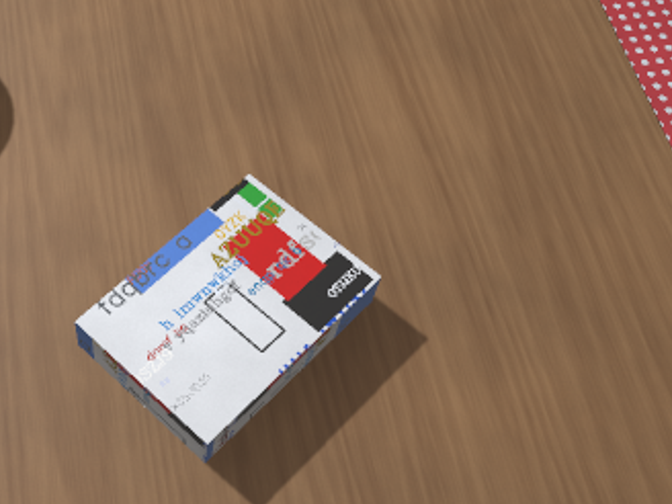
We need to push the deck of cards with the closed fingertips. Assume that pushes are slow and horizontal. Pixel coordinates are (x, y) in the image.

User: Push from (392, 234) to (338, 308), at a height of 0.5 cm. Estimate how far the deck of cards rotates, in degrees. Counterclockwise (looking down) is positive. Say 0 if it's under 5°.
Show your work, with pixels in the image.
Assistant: In the image, it goes mostly down.
The center of mass is at (228, 311). Projected to the push's height, it's at (227, 316).
The push's line passes right of the center of mass.
Pushing down, right of the center of mass, turns it clockwise.
Answer: -16
